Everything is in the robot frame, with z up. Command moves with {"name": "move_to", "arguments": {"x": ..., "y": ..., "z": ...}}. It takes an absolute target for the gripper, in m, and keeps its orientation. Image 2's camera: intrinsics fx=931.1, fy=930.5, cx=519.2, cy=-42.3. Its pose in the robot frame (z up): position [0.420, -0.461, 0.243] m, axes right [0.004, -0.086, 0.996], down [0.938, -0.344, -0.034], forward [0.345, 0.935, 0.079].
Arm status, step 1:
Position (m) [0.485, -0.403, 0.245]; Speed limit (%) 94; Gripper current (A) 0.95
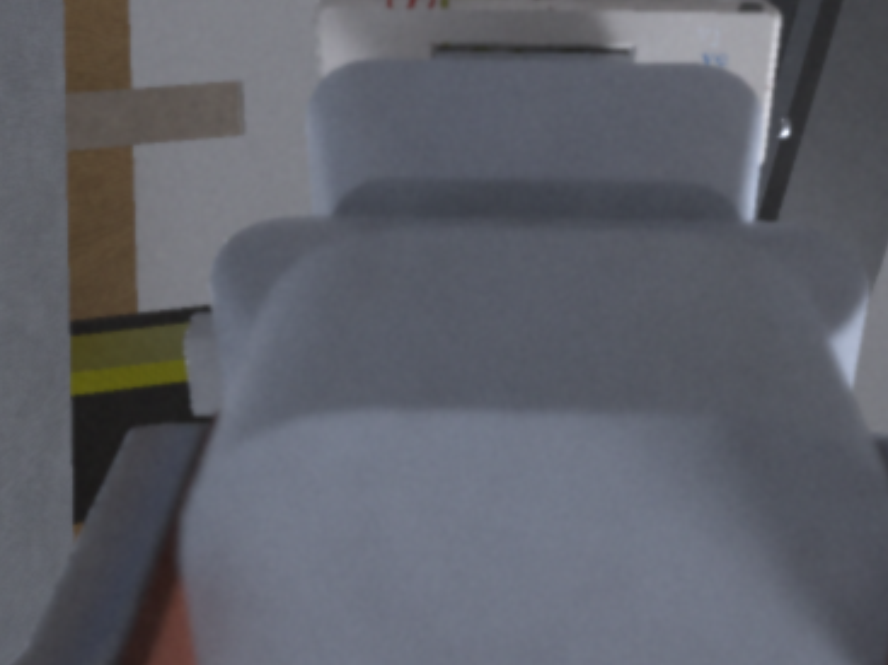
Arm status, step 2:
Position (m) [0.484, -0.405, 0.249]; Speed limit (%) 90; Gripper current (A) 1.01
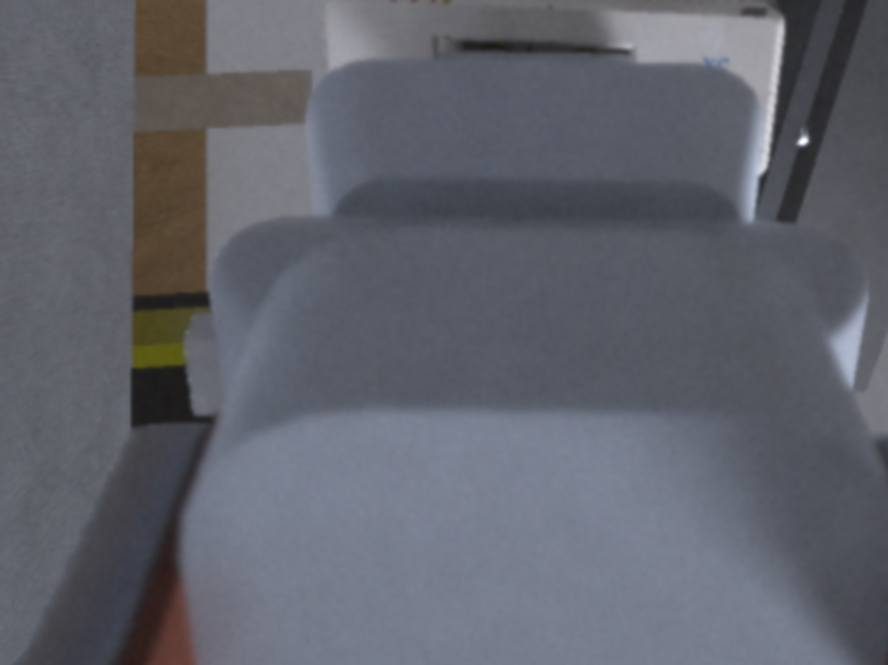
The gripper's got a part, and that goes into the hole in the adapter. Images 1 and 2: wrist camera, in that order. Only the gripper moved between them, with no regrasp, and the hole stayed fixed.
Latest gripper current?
1.01 A
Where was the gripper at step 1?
[0.485, -0.403, 0.245]
